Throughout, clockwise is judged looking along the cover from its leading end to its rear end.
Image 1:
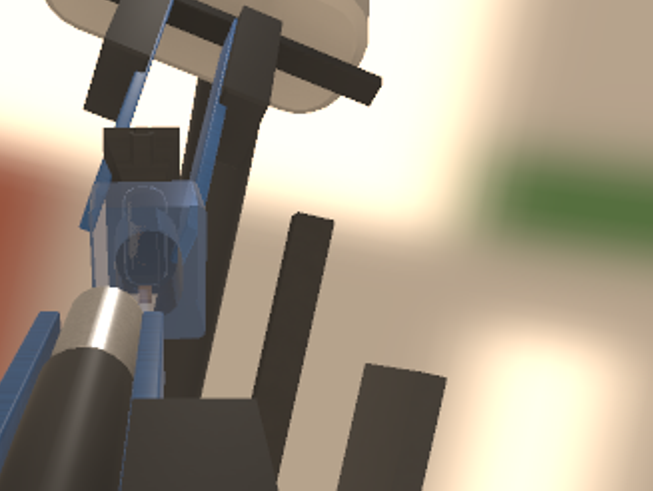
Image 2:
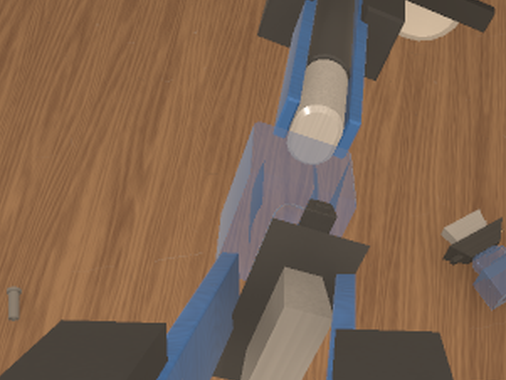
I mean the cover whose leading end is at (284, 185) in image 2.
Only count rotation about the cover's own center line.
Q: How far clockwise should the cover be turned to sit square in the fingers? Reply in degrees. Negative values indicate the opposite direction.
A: 21
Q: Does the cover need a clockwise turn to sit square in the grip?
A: Yes
